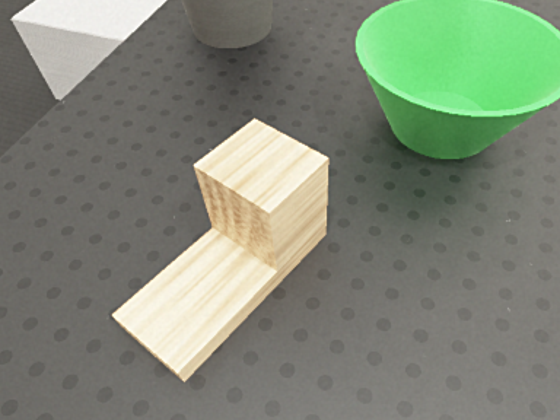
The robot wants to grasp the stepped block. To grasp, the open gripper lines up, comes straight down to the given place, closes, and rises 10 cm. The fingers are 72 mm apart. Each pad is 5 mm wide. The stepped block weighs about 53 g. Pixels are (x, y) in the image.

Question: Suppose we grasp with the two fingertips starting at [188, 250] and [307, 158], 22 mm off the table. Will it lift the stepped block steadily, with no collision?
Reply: Yes
